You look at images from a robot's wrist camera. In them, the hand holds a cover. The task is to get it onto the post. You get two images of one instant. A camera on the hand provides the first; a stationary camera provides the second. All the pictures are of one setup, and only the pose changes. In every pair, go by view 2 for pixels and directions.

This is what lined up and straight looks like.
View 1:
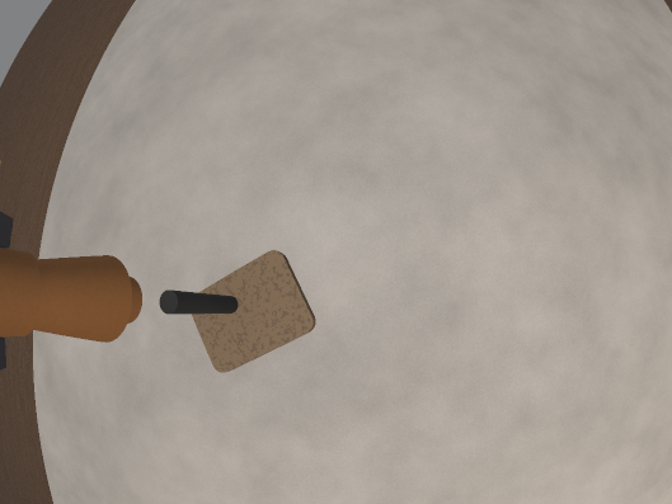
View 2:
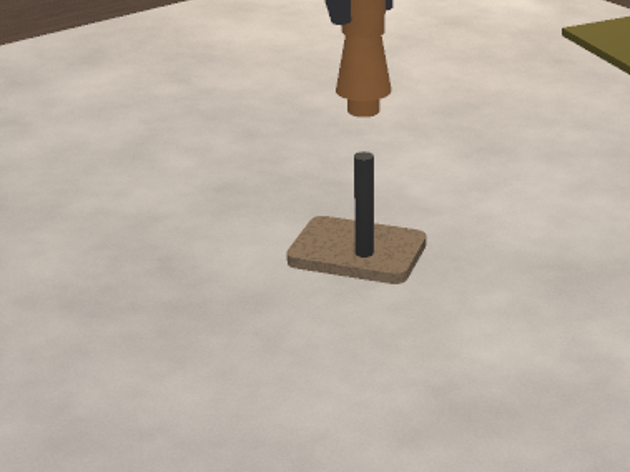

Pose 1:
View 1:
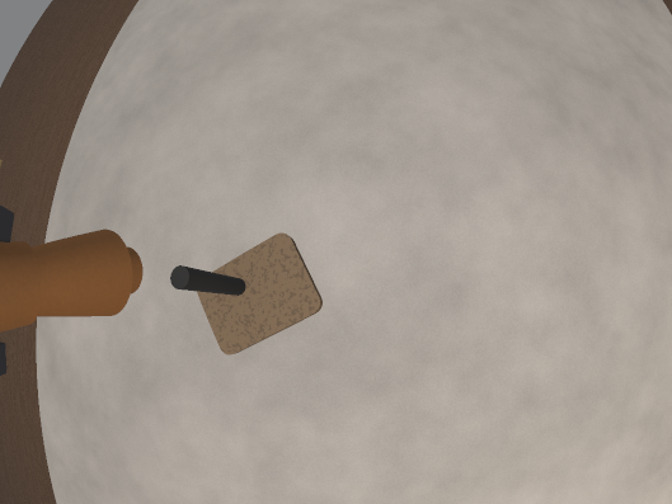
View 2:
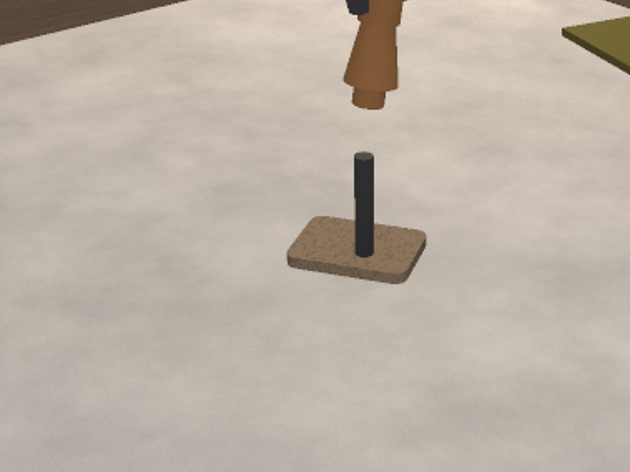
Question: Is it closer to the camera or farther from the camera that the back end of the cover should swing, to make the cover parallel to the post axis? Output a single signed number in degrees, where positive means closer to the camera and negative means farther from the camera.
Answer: 7
